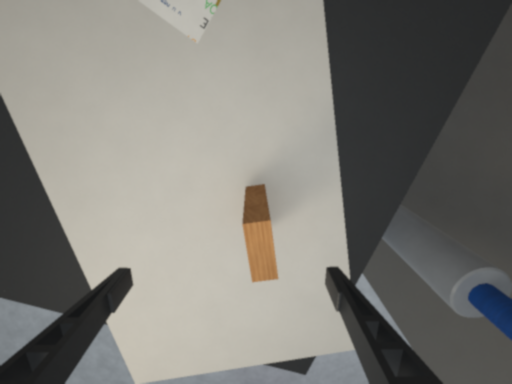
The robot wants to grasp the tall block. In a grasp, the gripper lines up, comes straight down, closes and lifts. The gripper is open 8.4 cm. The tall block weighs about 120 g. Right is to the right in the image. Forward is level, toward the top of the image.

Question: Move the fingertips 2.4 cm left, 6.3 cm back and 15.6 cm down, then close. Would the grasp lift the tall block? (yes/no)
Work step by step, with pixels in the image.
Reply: Open fingertips: (181, 237) and (260, 237)
Their height above the table: 8.3 cm
Way in: a finger hits the tall block at (262, 251).
Answer: no

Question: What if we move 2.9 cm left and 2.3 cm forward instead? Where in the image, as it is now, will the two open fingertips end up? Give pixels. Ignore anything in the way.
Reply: (53, 229) and (260, 228)

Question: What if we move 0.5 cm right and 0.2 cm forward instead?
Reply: (142, 272) and (336, 271)

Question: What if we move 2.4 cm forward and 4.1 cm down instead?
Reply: (158, 194) and (309, 194)
